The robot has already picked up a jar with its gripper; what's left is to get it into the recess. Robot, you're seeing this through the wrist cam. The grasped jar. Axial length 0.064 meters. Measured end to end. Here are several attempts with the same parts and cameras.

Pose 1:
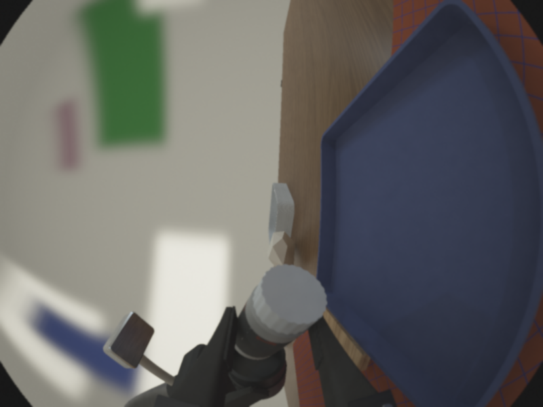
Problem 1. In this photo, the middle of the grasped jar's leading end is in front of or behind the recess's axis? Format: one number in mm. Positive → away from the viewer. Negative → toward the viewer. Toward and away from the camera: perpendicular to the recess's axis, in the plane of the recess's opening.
+6
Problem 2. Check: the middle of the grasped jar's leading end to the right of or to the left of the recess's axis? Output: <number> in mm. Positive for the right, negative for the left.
+2
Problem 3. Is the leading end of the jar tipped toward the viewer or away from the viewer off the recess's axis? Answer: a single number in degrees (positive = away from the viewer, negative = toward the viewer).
+16.4

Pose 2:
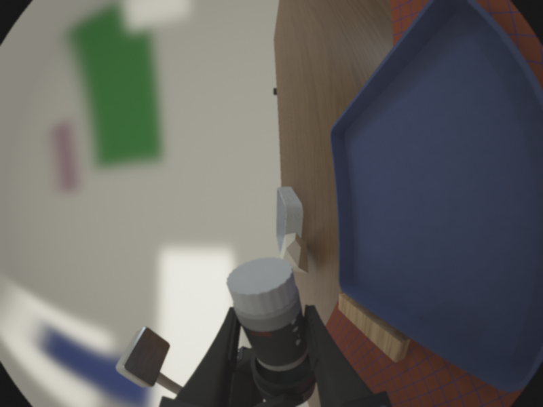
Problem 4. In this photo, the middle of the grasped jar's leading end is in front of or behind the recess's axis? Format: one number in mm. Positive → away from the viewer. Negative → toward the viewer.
+3
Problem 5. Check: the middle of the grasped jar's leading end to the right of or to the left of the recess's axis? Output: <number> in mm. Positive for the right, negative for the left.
0
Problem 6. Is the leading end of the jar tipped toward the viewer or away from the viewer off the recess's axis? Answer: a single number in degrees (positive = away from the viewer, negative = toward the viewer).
-4.2

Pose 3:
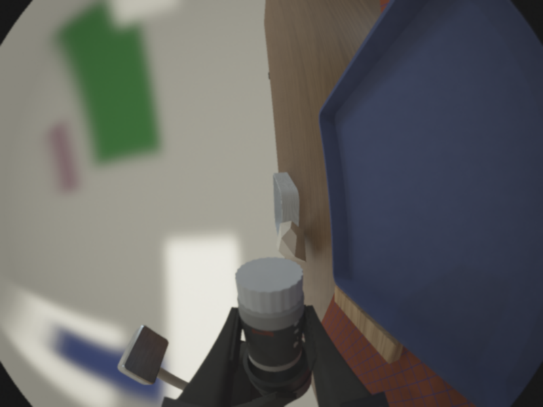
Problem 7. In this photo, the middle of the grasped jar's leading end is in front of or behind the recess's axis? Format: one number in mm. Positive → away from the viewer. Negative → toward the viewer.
+2
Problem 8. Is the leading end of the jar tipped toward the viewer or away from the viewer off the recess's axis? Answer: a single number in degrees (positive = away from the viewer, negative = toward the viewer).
-7.8

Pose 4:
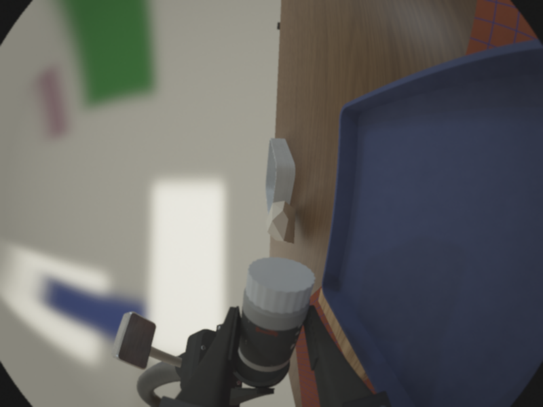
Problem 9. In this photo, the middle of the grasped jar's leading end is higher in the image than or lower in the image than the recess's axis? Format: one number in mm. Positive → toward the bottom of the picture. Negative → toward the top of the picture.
-1
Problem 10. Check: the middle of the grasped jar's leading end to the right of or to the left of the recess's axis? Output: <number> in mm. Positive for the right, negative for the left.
+5
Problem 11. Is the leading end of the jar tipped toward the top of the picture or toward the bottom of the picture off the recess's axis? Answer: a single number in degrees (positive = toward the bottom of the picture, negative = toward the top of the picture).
+24.5

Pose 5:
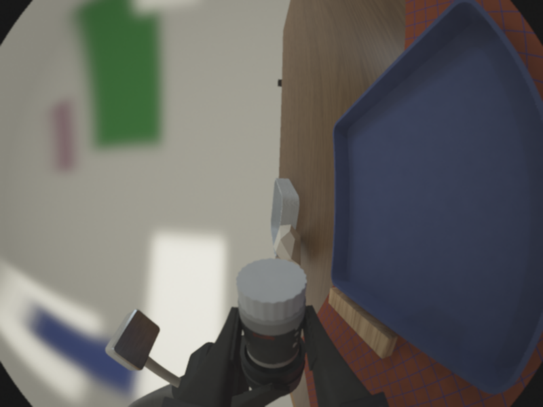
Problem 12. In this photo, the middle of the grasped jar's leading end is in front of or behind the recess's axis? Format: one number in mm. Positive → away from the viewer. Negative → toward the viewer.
0
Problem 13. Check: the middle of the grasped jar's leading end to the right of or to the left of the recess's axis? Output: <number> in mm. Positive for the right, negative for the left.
0
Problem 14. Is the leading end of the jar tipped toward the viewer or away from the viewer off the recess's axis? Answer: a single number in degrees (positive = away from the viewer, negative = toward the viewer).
0.0

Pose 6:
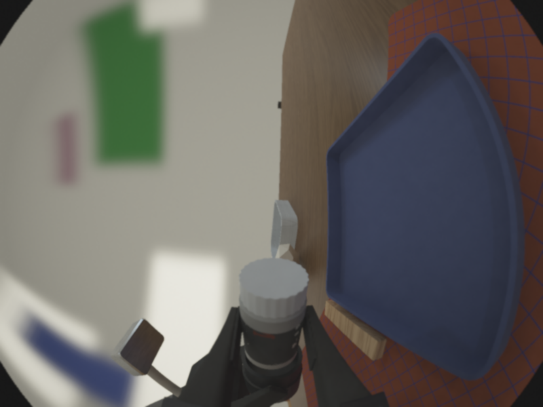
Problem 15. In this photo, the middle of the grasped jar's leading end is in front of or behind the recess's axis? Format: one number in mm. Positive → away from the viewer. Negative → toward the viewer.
-5
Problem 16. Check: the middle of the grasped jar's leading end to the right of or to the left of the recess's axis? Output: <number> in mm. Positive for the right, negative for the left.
0
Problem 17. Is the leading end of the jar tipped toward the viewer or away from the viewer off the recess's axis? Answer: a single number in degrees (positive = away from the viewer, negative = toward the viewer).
+3.8

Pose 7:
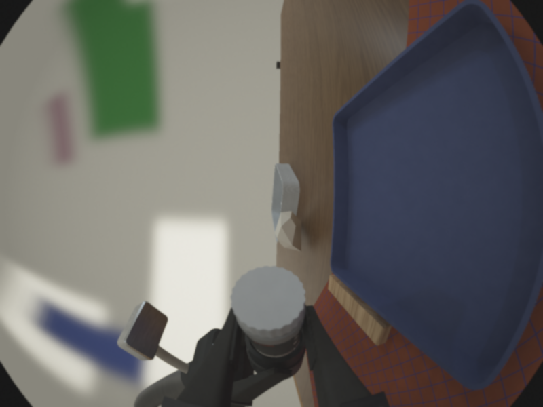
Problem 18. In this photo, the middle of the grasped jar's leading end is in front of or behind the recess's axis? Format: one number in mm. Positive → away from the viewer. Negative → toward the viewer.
-2
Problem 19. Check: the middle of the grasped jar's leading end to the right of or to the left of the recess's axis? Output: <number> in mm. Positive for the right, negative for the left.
0
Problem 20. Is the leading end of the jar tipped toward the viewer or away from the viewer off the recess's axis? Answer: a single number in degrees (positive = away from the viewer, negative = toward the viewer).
+12.0

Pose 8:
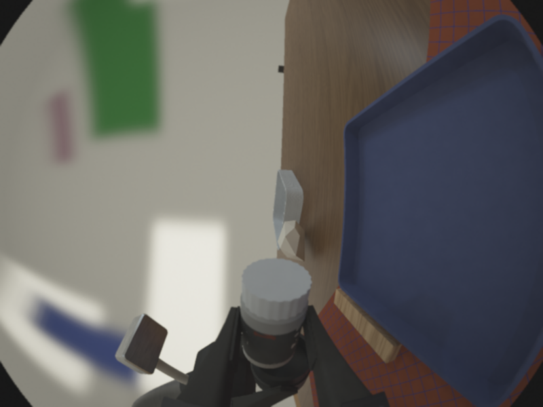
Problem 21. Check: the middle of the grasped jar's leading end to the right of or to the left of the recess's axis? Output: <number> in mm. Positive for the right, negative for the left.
-9
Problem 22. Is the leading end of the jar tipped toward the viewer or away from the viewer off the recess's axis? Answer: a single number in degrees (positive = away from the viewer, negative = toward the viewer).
-5.1
